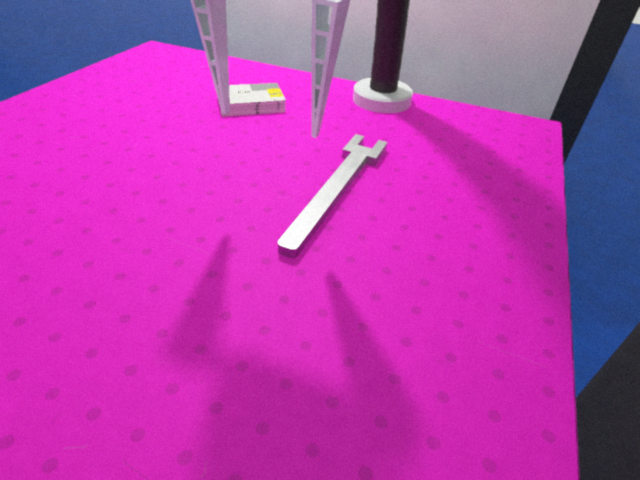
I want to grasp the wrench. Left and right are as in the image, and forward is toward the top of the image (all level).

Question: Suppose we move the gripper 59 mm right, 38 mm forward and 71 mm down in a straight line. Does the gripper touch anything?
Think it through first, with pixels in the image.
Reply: Path of the gripper's tip: [269, 123] to [329, 171]
Height above the table: 92 mm to 21 mm
Nothing is in the way.
Answer: No
